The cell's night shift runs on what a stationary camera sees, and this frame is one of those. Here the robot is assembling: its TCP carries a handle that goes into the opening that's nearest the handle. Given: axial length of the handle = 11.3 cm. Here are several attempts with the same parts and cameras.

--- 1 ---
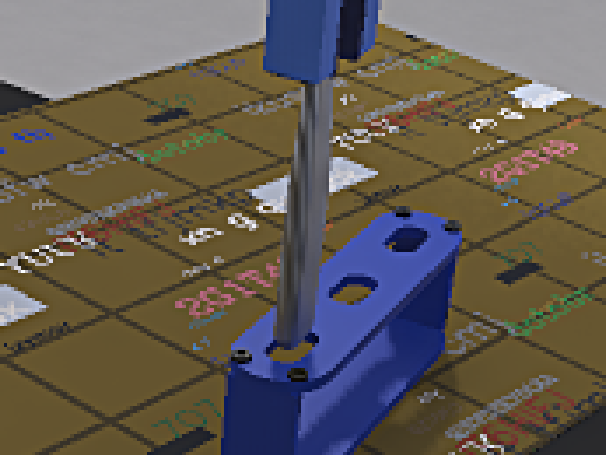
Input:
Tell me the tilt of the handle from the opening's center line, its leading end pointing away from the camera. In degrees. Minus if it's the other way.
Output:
0
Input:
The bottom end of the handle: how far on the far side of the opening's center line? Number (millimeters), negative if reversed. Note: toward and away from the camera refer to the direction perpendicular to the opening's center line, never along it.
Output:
0.0
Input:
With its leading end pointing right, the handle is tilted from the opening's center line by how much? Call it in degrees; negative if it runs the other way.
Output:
0
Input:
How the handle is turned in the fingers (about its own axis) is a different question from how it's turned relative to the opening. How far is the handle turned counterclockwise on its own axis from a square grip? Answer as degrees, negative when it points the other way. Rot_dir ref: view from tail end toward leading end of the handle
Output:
0
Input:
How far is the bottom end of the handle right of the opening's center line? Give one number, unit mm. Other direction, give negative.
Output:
0.0
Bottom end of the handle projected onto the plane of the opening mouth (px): [292, 345]
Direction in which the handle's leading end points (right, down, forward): [-0.12, 0.82, 0.56]

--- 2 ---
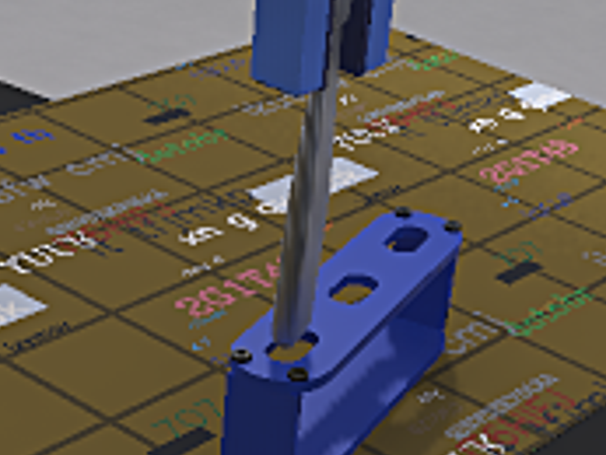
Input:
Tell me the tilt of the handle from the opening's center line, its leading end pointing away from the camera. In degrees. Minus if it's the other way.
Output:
5
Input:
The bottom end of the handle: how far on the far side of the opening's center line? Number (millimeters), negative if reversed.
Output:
1.7
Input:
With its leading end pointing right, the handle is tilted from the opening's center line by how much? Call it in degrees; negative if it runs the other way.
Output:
-1
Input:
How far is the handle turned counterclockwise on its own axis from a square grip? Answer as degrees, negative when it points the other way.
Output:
13
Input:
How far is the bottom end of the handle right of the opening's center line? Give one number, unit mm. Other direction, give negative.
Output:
-0.8
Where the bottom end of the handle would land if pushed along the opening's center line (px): [289, 341]
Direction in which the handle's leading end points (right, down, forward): [-0.14, 0.76, 0.63]

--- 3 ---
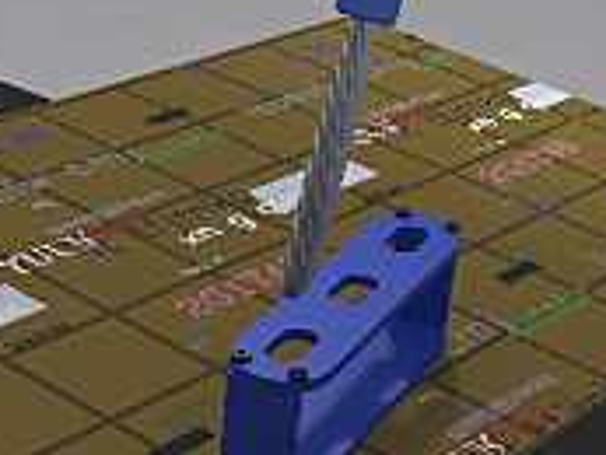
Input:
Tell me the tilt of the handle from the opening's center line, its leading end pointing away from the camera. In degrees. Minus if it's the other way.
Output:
-3
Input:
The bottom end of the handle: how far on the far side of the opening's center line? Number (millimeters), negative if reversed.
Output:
-3.5
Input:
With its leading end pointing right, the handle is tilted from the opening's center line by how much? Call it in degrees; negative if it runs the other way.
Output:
-8
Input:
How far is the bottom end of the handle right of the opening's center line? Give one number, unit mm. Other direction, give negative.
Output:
-0.9
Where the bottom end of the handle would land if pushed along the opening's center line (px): [288, 351]
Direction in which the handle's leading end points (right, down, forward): [-0.25, 0.82, 0.51]
